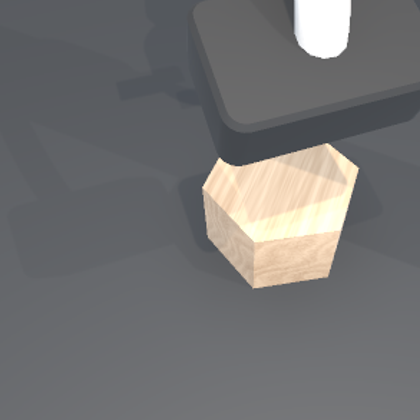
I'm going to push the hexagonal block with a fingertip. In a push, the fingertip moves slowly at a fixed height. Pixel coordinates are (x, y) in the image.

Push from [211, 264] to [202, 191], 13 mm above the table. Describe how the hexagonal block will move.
It slides, and turns clockwise by about 20° (seen from above).
